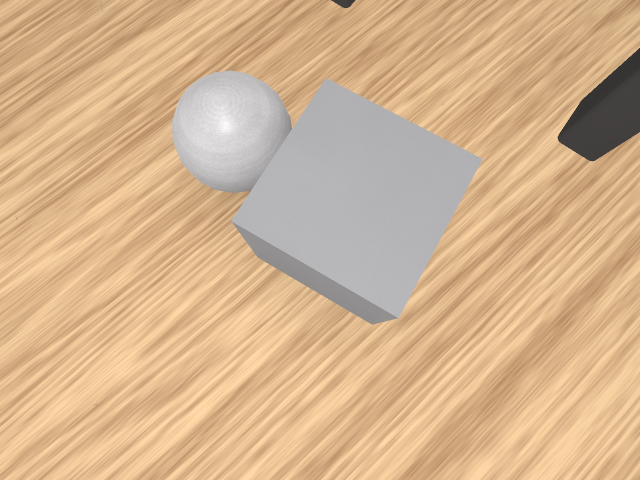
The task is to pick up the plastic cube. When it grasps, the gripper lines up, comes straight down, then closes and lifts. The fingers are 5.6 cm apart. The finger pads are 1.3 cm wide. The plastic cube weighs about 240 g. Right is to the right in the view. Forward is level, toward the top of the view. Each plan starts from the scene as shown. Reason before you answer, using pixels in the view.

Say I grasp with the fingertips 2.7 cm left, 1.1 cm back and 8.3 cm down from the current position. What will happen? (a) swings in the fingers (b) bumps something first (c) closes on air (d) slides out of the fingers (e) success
Open fingertips: (279, 173) and (385, 247)
Their height above the table: 3.2 cm
Way in: a finger hits the plastic cube at (428, 229).
Answer: b

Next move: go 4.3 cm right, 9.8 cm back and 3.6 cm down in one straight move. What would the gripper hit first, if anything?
Path of the gripper's tip: (460, 56) to (603, 470)
Height above the table: 11.6 cm to 8.0 cm
Nothing is in the way.
Answer: Nothing

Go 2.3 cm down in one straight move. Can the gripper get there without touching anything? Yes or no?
Path of the gripper's tip: (460, 56) to (432, 110)
Height above the table: 11.6 cm to 9.3 cm
Nothing is in the way.
Answer: Yes
